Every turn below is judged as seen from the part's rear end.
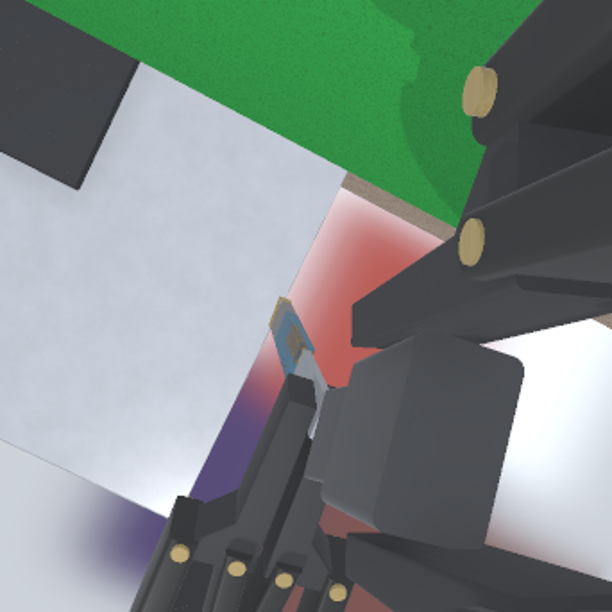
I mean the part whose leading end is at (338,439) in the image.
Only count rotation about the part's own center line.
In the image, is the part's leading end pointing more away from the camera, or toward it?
Away

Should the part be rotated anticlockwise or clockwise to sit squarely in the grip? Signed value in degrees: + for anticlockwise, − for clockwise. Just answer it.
13

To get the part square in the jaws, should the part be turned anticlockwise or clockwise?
Anticlockwise
